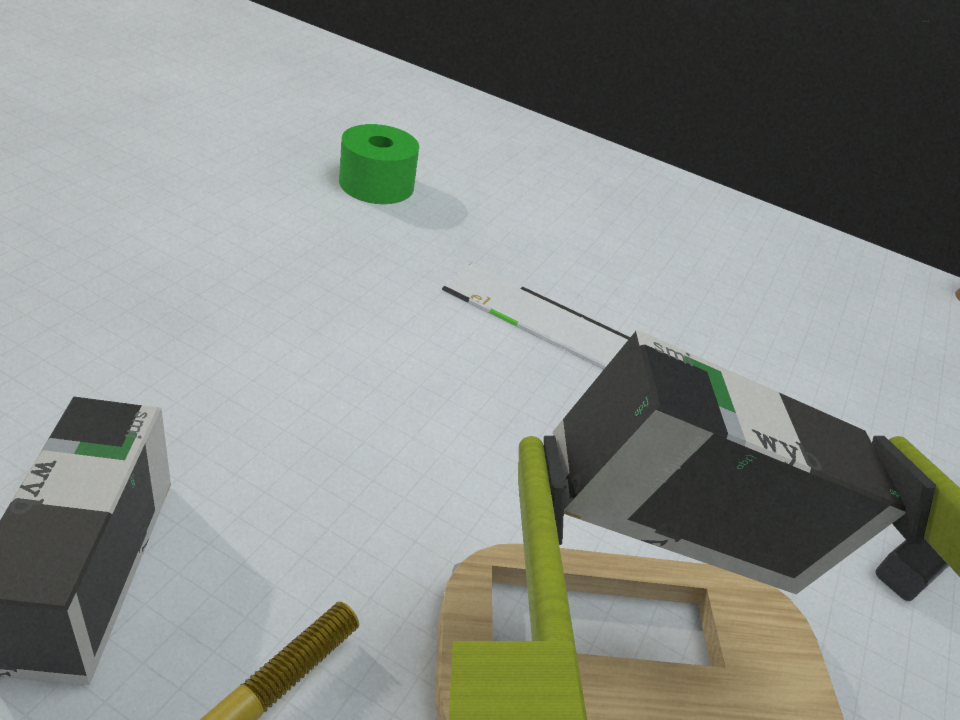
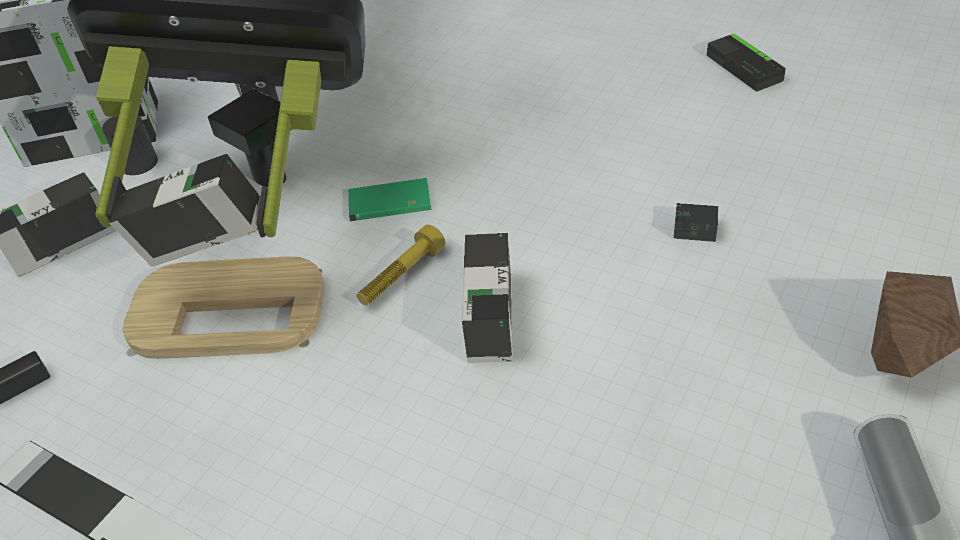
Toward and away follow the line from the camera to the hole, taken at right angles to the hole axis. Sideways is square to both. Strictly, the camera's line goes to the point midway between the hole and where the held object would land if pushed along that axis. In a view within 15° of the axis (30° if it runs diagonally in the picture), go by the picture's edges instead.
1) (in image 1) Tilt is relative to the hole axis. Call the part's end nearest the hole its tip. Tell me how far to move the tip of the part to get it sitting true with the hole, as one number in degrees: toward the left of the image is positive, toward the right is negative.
-15°

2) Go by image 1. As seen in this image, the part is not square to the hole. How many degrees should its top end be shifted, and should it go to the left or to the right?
15 degrees, to the left

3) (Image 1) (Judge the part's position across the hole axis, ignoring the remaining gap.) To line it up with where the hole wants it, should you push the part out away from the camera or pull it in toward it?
Push out

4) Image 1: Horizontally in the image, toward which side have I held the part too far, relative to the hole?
The right.

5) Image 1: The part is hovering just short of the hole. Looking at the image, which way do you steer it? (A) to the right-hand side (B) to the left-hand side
B

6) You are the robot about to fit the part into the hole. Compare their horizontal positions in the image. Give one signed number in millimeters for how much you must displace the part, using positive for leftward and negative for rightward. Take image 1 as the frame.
+3.1 mm

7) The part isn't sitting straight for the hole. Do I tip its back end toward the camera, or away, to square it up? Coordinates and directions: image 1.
Toward
